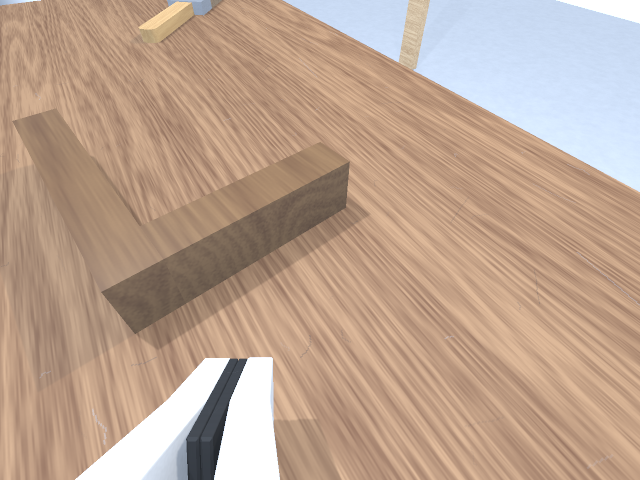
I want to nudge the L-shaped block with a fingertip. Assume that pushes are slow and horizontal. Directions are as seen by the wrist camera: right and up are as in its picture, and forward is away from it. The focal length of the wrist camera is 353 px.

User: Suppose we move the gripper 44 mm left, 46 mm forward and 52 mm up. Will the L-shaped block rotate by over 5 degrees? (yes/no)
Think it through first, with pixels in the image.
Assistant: The push goes from (239, 390) to (160, 219).
In the image, it goes mostly up.
The center of mass is at (154, 206). Projected to the push's height, it's at (147, 191).
The push's line passes through the center of mass.
Pushing up, through the center of mass, slides it with almost no turn.
Answer: no
